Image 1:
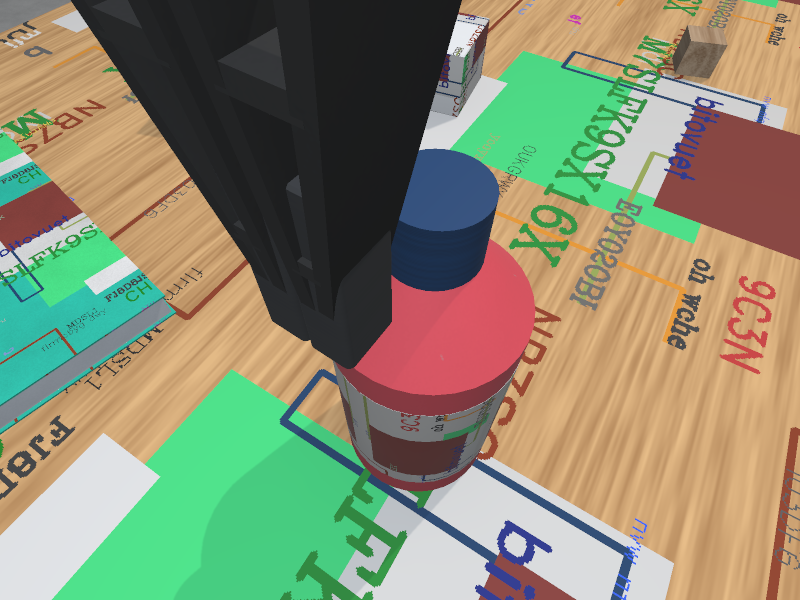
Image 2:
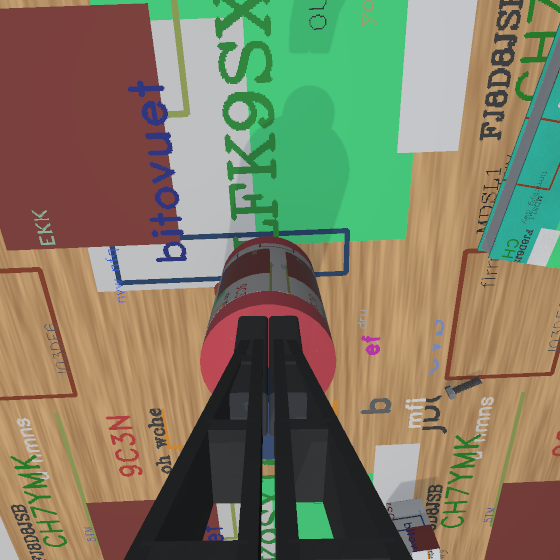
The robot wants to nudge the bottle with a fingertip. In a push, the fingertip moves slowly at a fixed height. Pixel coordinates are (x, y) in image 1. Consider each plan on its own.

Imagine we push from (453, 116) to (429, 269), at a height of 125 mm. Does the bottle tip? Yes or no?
Yes

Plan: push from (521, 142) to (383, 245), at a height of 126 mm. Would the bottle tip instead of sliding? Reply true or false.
true
